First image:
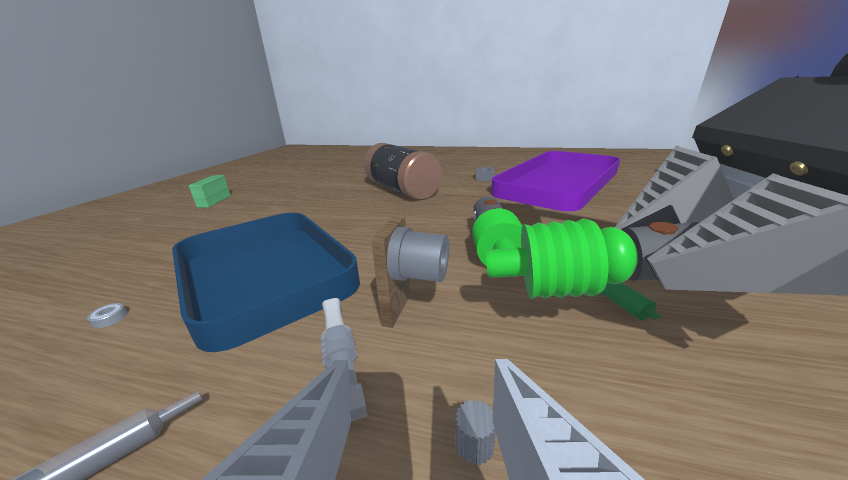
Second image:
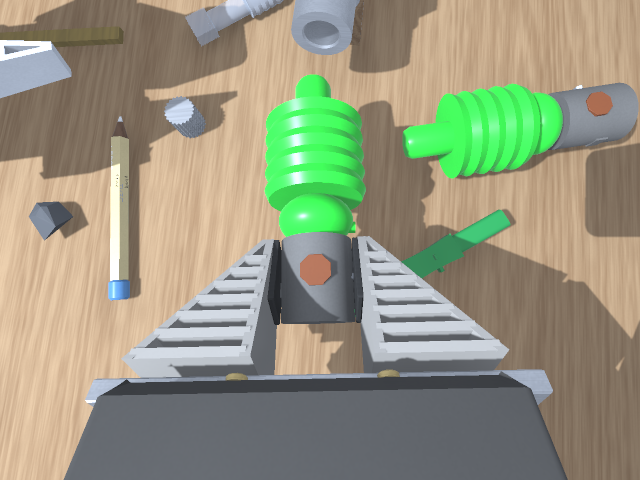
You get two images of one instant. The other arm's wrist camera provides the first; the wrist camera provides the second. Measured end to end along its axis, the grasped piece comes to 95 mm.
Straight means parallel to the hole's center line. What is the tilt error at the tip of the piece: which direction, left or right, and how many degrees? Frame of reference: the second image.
Left, 7.7°
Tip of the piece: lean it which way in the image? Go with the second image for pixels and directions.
Right
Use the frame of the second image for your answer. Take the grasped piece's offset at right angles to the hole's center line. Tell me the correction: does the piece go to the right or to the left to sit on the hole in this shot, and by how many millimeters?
To the right, 0.7 millimeters
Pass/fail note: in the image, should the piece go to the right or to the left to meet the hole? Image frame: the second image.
To the right
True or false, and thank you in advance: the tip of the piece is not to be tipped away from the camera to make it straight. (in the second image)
True
